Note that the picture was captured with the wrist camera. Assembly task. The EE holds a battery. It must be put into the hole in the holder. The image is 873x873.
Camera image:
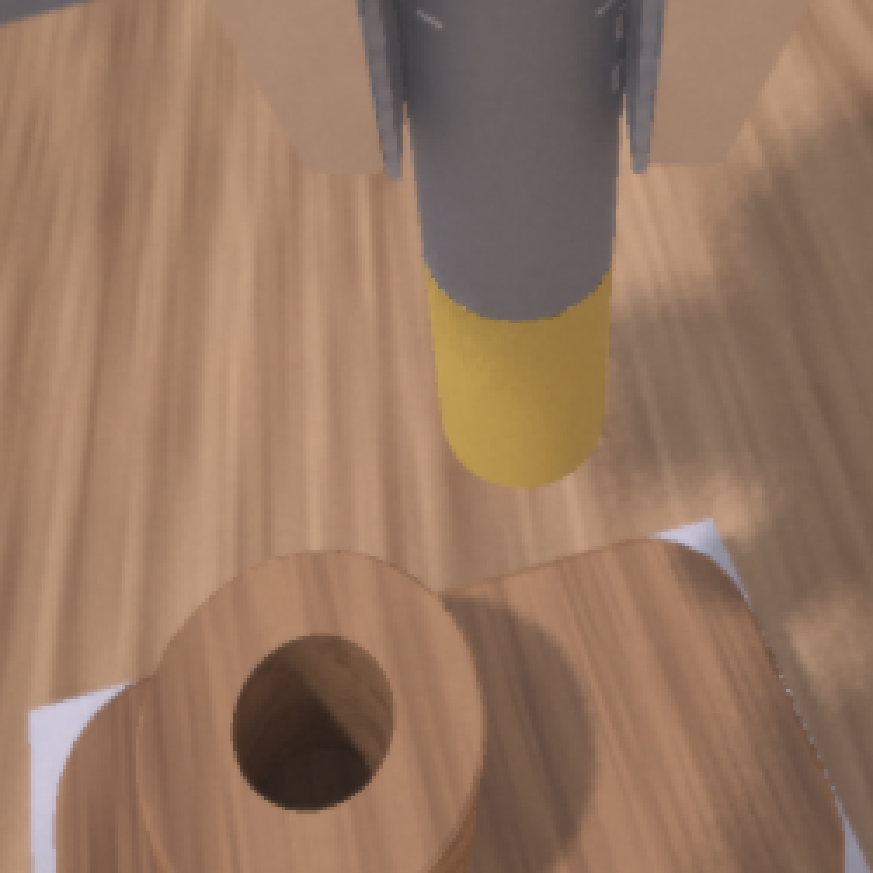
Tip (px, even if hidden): (522, 411)
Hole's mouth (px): (314, 718)
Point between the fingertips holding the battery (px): (513, 64)
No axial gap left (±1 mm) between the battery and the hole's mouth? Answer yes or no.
No
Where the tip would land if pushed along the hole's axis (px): (495, 618)
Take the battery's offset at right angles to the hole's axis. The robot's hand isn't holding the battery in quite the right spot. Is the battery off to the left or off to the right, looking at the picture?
It's off to the right.
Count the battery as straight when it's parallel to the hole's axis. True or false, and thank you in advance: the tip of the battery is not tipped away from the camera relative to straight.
False
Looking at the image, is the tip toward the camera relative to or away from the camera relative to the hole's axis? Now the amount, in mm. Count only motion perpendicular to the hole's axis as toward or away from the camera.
7.3 mm away
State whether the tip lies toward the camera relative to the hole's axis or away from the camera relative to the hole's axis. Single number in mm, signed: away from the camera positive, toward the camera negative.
7.3
